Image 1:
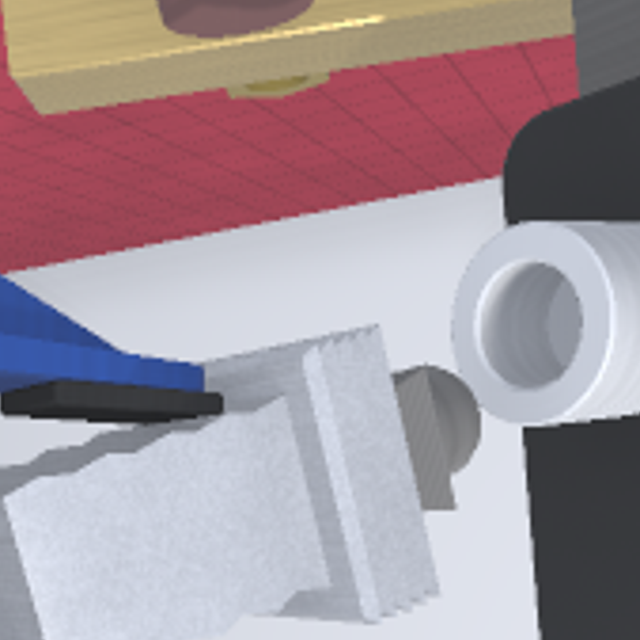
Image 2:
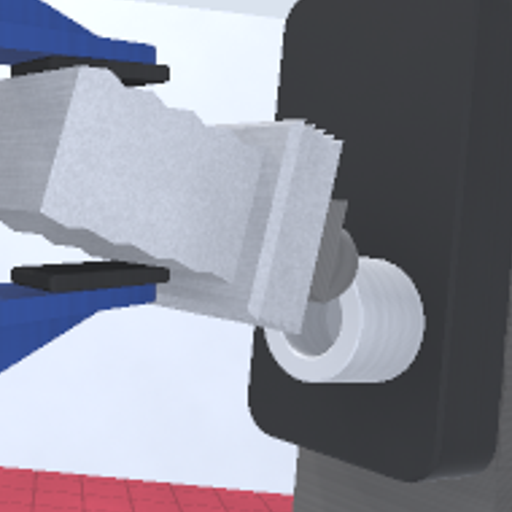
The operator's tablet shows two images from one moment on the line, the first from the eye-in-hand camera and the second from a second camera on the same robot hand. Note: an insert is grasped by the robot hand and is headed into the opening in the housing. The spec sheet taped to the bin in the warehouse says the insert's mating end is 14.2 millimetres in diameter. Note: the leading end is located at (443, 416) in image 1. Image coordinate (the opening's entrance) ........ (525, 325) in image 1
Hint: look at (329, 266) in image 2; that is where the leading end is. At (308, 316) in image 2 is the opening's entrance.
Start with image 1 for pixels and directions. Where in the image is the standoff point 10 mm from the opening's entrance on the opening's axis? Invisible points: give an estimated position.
(469, 329)

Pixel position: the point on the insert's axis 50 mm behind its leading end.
(118, 540)

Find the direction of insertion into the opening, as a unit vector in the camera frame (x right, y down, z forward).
[0.83, -0.14, 0.54]

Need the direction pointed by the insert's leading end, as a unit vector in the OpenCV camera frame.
[0.81, -0.32, 0.49]

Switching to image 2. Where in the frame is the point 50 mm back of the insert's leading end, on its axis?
(110, 179)

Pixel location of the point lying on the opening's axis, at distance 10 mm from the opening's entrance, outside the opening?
(270, 313)

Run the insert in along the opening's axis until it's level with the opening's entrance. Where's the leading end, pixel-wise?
(351, 268)

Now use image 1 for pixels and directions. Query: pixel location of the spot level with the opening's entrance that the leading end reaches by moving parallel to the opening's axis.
(475, 413)

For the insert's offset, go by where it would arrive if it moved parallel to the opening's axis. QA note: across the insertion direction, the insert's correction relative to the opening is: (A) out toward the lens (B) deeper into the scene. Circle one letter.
A

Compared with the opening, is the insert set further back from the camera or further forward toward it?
Further back

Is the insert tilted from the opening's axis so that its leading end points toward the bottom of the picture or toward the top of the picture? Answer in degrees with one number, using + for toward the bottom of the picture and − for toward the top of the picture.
-11

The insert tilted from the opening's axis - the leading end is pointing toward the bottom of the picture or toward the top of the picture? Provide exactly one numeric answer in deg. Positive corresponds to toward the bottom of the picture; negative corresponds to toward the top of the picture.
-11

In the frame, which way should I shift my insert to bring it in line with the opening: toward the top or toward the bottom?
top

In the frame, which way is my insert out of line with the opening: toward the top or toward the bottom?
bottom
